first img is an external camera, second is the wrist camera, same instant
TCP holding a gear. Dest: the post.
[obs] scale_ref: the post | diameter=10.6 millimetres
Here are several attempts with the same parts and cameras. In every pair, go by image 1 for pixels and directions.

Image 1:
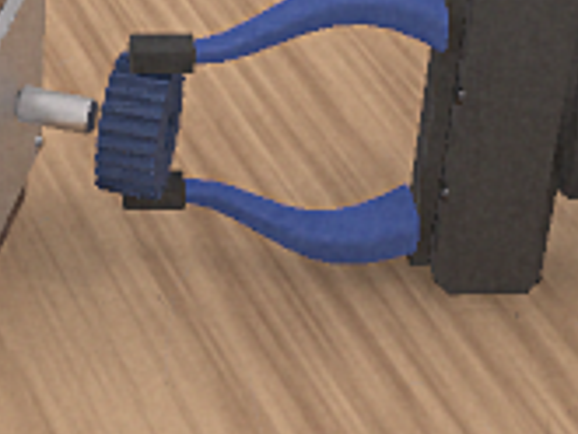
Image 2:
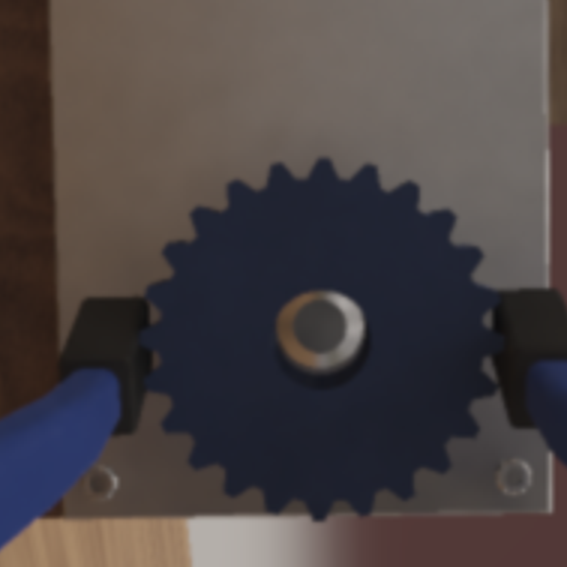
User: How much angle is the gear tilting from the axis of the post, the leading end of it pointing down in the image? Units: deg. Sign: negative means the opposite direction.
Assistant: 1

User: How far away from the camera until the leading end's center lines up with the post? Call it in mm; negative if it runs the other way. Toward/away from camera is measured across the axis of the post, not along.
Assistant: -0.1
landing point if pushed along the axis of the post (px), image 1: [97, 117]

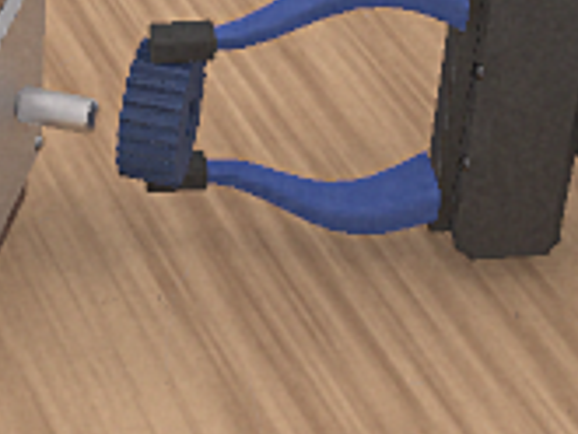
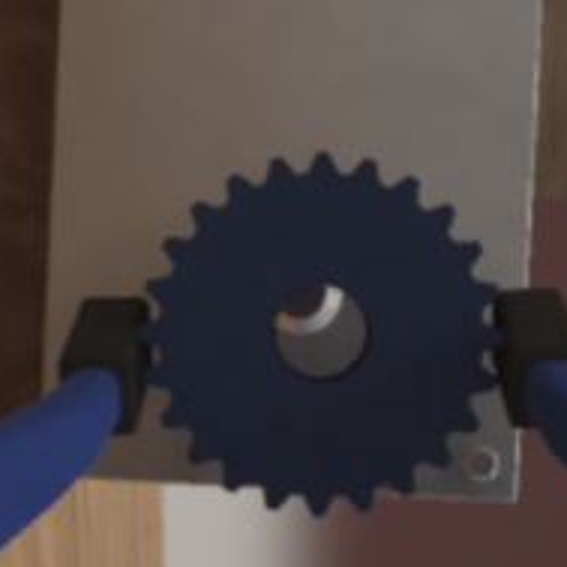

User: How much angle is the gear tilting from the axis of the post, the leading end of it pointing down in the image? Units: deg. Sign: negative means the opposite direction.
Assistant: 0

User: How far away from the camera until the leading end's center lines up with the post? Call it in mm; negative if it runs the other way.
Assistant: -1.9
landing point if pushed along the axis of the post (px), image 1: [102, 100]
